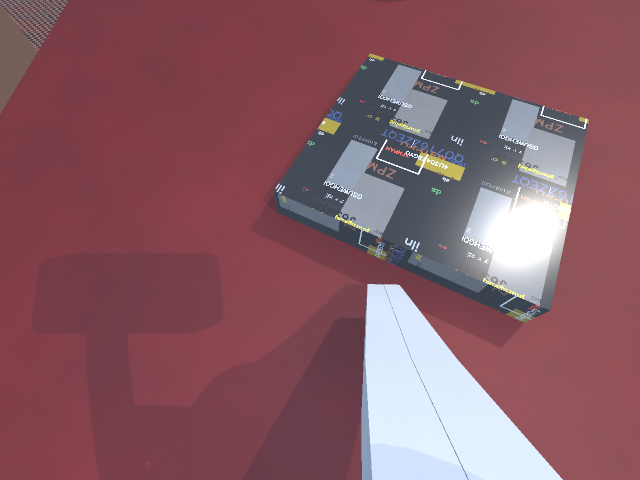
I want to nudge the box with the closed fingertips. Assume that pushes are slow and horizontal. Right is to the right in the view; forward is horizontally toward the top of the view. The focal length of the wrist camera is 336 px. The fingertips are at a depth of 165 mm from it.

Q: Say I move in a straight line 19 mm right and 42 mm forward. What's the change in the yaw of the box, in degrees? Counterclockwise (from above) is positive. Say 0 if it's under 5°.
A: 0

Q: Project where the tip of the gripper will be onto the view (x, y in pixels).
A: (410, 224)

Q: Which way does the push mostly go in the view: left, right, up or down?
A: up

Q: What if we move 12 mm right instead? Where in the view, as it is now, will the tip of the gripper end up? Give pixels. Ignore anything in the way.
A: (407, 298)
